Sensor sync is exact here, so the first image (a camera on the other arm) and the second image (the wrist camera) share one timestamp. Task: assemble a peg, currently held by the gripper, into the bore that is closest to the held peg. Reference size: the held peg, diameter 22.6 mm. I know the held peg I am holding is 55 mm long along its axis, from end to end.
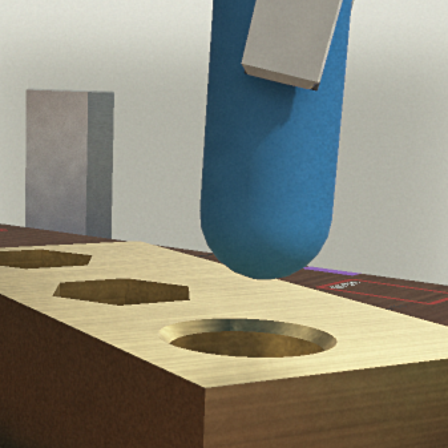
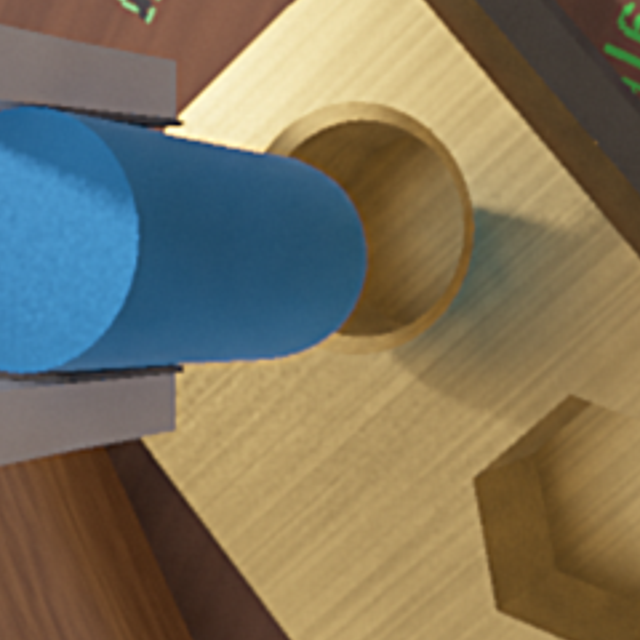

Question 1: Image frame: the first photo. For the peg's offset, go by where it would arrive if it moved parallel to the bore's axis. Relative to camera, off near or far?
Far
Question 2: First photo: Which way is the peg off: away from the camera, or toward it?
away
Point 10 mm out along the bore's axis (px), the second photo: [320, 227]
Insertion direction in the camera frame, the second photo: [0.30, -0.01, 0.95]
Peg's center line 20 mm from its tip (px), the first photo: [269, 162]
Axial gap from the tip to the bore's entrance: 9.8 mm
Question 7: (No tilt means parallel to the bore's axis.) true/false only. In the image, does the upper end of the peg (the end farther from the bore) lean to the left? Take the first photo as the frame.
false
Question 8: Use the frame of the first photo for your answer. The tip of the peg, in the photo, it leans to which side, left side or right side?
left
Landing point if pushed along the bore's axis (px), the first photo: [258, 332]
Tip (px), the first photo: [260, 277]
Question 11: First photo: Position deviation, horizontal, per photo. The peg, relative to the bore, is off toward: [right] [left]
Right
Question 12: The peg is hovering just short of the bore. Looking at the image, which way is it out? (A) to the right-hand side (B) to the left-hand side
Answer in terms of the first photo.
A
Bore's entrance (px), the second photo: [354, 228]
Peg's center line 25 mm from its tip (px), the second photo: [200, 252]
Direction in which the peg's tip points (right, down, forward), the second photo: [0.33, 0.03, 0.94]
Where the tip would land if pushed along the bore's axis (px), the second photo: [342, 260]
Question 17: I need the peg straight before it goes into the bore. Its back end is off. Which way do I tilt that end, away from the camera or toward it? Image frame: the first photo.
Away from the camera.
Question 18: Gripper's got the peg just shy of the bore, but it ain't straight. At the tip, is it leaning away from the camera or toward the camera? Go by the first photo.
Away
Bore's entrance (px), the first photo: [246, 336]
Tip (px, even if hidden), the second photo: [309, 260]
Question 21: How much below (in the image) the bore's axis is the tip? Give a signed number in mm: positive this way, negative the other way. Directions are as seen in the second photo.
3.9
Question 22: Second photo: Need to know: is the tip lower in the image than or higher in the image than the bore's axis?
Lower
